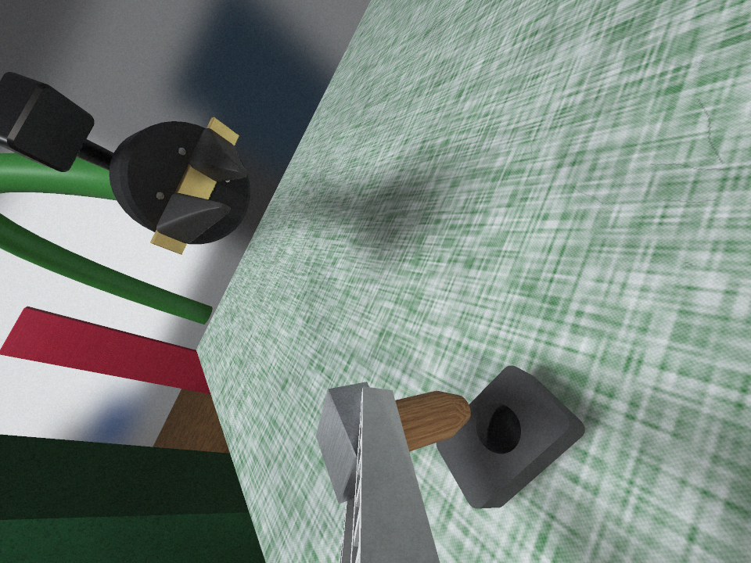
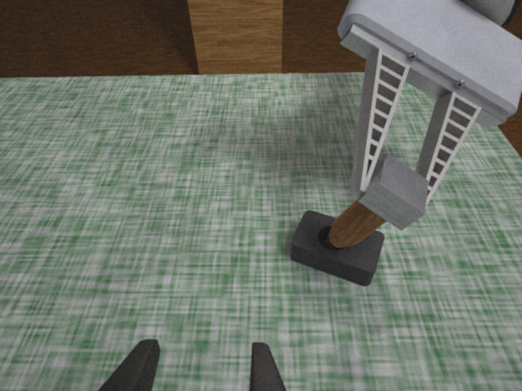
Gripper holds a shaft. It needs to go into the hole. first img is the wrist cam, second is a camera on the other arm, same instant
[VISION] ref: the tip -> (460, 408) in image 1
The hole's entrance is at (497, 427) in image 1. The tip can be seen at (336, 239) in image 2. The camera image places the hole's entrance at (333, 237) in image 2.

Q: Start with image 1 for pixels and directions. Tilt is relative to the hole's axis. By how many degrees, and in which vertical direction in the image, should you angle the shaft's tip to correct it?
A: 23° down

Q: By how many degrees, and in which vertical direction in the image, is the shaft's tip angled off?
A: 23° up

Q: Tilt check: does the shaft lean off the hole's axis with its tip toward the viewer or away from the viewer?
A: toward

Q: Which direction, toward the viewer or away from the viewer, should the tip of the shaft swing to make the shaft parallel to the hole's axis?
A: away

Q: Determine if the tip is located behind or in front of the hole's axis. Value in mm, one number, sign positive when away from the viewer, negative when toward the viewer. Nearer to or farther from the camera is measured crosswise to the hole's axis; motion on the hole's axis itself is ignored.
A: 11.3

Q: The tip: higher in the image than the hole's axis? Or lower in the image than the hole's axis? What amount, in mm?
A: higher, 3.8 mm

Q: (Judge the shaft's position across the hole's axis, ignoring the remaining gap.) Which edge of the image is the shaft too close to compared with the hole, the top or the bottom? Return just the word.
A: top
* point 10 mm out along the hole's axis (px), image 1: (486, 424)
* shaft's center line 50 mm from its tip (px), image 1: (367, 434)
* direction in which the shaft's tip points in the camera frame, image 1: [0.87, -0.02, 0.49]
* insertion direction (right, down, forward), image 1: [0.72, 0.39, 0.57]
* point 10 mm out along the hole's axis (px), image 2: (335, 229)
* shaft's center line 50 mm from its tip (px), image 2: (386, 197)
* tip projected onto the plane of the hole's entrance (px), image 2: (333, 251)
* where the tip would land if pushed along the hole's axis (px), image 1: (476, 413)
